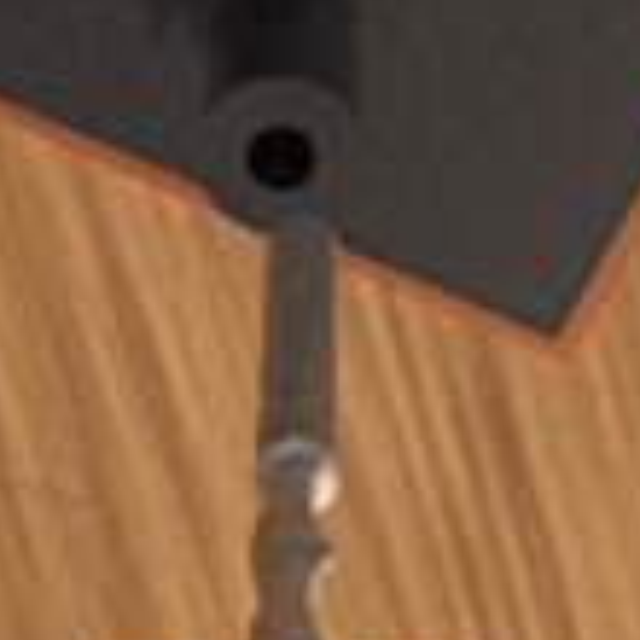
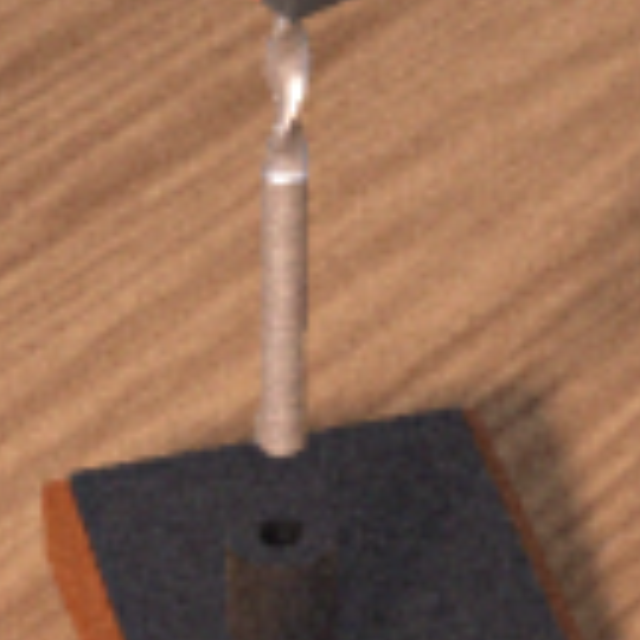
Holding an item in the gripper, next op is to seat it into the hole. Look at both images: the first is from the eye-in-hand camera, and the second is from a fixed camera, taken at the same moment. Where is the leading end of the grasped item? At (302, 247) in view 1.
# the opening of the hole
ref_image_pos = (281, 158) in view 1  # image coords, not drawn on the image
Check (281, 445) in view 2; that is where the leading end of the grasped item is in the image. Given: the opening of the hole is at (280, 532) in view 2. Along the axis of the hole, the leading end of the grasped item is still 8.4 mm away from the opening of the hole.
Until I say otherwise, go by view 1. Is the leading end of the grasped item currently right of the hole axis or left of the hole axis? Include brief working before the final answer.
Leading end at (302, 247), hole at (281, 158)
Gap along the axis ≈ 8.4 mm
Pushed straight in, it lands at (305, 166)
Its miss has a component of 24.9 px right
Scale that way ≈ 22.22 px/mm
Offset = 24.9 / 22.22 = 1.1 mm
Answer: right
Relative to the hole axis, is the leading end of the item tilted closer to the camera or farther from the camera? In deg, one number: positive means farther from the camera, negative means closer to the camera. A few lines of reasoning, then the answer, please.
If it were straight, the item would be seen about 25° from end-on
It's seen about 22° from end-on
Its rear end leans 25 - 22 = 3° closer to the camera, so its leading end points farther from the camera
Answer: 3
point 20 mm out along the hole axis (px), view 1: (270, 365)
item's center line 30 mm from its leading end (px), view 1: (293, 580)
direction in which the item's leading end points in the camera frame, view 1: [0.00, -0.51, 0.86]
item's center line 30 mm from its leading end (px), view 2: (286, 65)
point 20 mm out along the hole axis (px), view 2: (269, 297)
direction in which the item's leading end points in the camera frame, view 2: [-0.10, 0.78, 0.62]
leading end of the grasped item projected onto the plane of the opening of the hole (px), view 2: (286, 541)
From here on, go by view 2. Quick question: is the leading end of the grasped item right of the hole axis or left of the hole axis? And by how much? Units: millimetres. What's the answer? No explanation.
right, 0.4 mm
